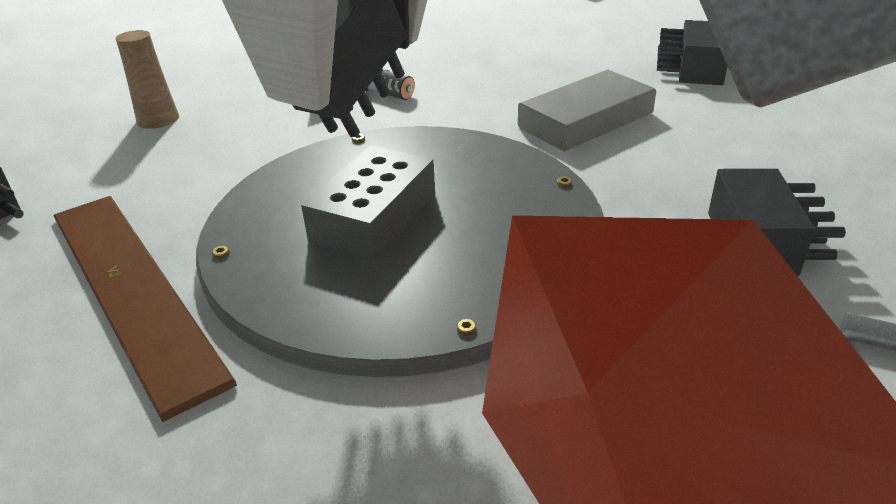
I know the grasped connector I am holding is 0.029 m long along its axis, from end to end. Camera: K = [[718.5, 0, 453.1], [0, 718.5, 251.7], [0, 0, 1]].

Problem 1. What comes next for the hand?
Tilt the grasped connector's upper end 17 degrees to the right and 13 degrees away from the viewer, pivoting on its bottom. Twist it 7 degrees anticlockwise, as seen from its upper end. Shift the grasped connector 1.7 mm to the left and 4.0 mm away from the viewer. Then guide it straight in.

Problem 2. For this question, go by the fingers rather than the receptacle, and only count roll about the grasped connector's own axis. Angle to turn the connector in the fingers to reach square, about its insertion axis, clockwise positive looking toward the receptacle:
-8°

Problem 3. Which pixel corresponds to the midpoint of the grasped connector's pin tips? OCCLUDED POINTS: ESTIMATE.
(366, 101)

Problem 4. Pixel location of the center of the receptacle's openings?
(370, 180)

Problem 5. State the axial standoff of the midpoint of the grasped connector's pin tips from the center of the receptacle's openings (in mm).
28.4

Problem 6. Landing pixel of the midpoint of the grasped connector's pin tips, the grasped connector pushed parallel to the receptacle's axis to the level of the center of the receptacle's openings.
(376, 187)

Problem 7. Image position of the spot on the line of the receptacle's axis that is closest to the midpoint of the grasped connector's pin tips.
(360, 95)
